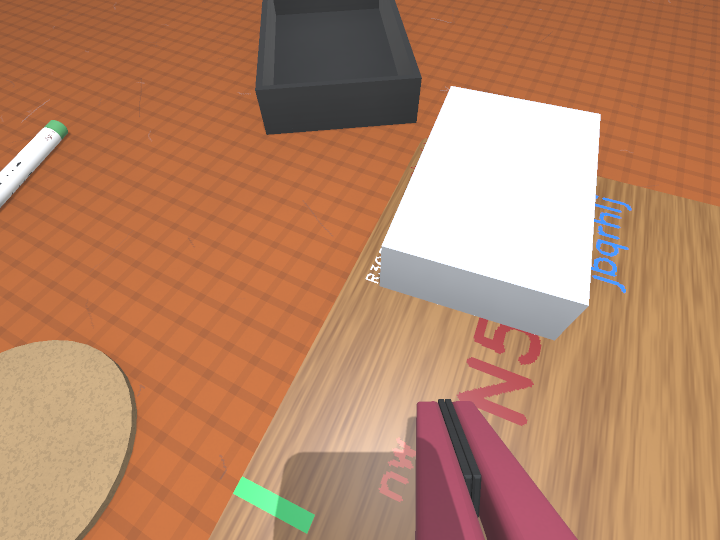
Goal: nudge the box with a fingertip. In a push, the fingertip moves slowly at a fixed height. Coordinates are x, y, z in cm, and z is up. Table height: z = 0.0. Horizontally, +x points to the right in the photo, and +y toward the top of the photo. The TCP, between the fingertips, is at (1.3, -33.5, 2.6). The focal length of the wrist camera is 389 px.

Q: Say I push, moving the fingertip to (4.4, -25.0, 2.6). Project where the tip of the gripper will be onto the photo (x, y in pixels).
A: (491, 217)

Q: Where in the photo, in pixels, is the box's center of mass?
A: (495, 195)

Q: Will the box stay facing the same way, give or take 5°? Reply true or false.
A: true

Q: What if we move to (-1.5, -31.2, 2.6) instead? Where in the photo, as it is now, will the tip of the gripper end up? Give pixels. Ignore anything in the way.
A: (357, 348)

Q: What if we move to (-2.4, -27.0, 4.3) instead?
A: (332, 226)

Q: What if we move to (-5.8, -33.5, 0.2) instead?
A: (243, 431)

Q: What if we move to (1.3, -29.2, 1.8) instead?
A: (427, 309)
